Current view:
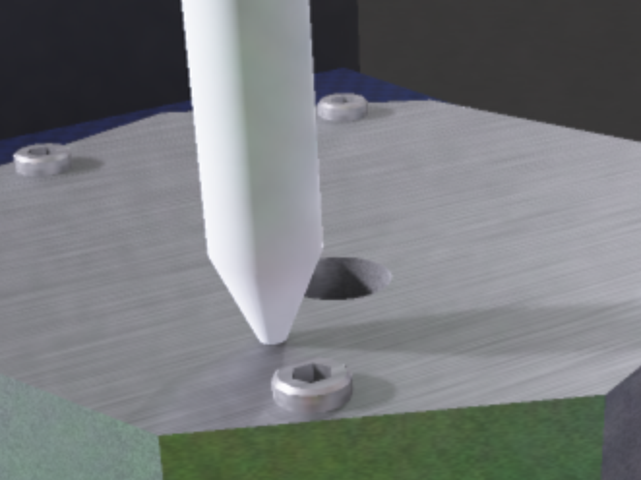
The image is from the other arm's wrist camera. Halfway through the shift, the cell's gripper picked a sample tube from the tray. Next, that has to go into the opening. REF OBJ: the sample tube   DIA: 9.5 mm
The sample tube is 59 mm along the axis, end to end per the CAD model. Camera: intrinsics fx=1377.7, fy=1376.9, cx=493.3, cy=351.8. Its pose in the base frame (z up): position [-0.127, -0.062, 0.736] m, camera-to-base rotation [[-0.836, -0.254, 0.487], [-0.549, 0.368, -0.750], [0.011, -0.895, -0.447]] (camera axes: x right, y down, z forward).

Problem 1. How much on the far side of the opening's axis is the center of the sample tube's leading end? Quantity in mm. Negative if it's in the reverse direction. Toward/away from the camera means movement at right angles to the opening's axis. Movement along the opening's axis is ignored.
-13.0

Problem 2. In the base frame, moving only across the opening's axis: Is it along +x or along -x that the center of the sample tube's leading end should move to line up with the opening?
+x

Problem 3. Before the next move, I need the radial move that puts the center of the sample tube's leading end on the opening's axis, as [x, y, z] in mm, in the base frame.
[4.0, -13.8, 0.0]

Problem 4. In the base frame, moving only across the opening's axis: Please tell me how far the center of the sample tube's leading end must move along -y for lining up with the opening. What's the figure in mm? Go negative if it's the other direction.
13.8

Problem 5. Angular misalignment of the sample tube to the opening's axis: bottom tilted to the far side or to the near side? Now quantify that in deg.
far side, 3°

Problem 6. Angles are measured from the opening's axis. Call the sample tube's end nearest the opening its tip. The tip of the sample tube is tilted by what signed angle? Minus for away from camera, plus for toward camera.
-3°
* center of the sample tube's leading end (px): [273, 337]
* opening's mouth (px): [337, 277]
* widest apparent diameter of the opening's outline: 108 px
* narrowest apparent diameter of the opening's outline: 43 px
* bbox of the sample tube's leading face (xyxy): [259, 331, 286, 344]
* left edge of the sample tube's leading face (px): [259, 338]
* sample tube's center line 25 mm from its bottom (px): [250, 58]
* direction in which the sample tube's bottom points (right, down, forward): [-0.01, 0.87, 0.49]
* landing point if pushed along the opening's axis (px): [273, 339]
